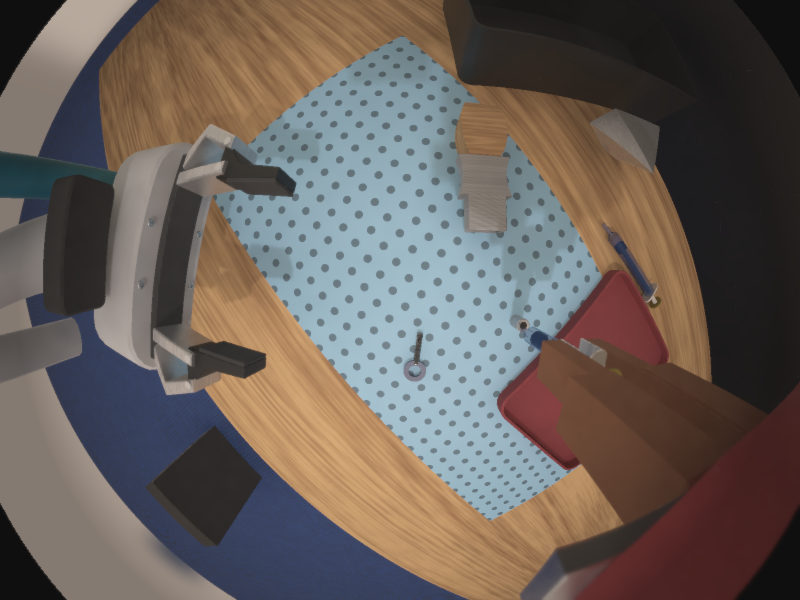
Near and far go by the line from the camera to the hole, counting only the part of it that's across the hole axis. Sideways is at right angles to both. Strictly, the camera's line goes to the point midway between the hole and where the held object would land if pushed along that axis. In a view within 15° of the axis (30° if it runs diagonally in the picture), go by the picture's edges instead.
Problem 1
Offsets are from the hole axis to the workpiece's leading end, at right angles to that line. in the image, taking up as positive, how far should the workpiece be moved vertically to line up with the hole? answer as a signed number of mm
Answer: +2.8 mm

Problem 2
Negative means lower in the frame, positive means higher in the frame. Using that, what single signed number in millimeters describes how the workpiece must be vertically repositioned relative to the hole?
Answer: +2.8 mm
